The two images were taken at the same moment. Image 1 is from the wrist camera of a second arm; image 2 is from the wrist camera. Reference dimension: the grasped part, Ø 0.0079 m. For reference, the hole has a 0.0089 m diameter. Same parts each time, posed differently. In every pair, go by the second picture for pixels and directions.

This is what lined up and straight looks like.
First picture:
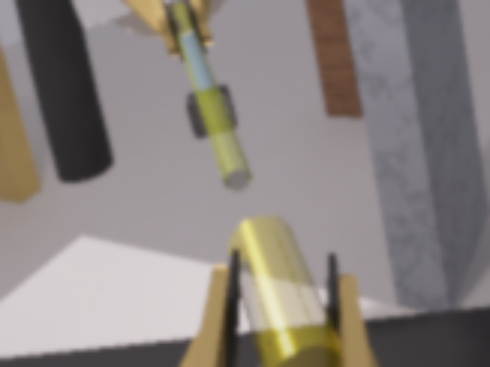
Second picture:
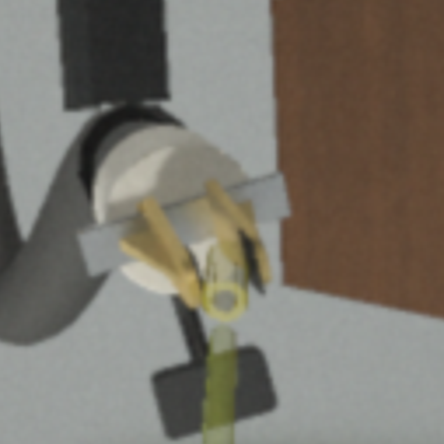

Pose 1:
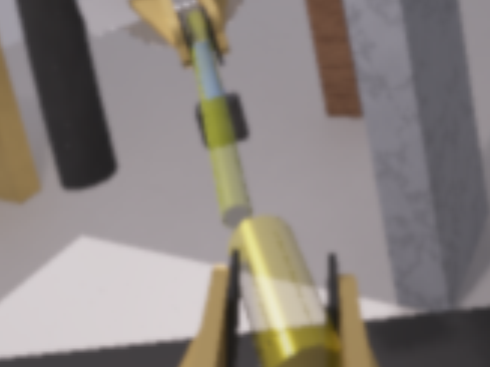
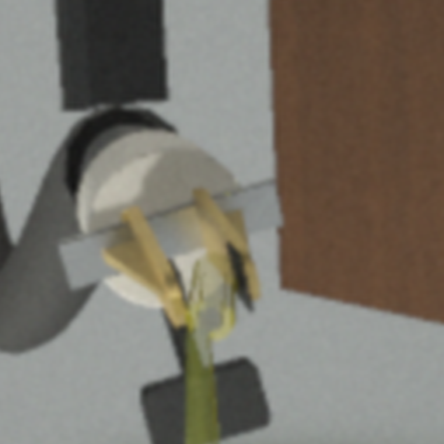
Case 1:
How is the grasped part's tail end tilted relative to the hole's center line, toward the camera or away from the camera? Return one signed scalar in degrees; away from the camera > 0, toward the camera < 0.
-1
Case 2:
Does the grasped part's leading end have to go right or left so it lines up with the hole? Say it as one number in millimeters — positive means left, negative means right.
-3.1
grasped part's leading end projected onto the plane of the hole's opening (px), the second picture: (199, 327)

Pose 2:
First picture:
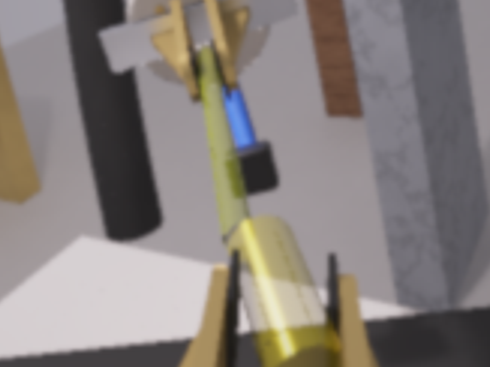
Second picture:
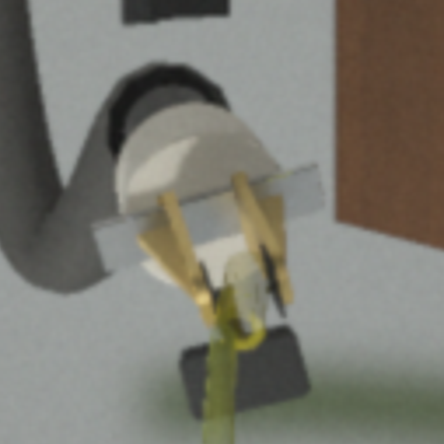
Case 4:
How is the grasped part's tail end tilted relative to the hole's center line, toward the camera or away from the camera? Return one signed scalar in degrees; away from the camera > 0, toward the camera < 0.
-7
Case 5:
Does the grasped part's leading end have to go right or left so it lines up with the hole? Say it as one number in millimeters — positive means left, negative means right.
-4.5
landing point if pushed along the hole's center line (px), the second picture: (223, 331)

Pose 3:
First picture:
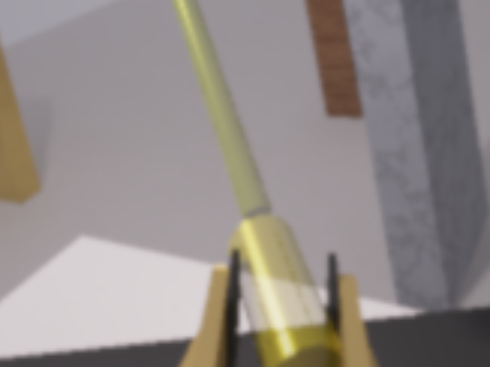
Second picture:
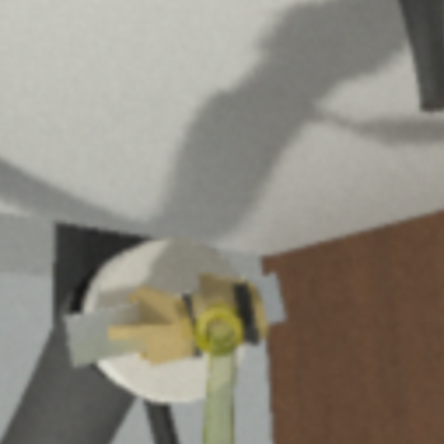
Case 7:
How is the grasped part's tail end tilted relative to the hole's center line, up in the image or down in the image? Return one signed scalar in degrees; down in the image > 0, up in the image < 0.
24
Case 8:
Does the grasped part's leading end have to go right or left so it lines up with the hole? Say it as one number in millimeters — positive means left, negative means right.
1.7
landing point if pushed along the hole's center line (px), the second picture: (223, 332)
